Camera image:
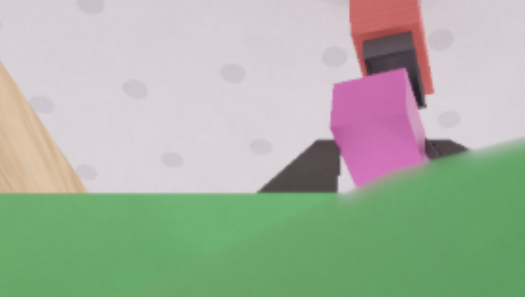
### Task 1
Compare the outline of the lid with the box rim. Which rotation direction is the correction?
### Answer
Clockwise
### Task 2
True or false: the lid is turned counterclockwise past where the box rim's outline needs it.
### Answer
True
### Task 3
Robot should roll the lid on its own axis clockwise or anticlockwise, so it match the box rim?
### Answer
clockwise
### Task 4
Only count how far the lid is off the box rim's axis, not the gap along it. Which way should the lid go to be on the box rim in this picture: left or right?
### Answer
right
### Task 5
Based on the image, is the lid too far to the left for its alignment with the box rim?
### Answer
Yes
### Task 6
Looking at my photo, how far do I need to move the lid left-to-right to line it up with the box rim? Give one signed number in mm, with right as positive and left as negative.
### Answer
+5 mm
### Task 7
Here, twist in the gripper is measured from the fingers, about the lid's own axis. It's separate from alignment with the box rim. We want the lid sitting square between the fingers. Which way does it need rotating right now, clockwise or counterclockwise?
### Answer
It needs rotating clockwise, by 18°.
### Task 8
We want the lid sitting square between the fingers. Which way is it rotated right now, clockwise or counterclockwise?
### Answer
Right now it's rotated counterclockwise, by 18°.
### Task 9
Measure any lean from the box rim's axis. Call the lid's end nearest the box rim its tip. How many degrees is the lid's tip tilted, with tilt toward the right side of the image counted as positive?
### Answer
3°
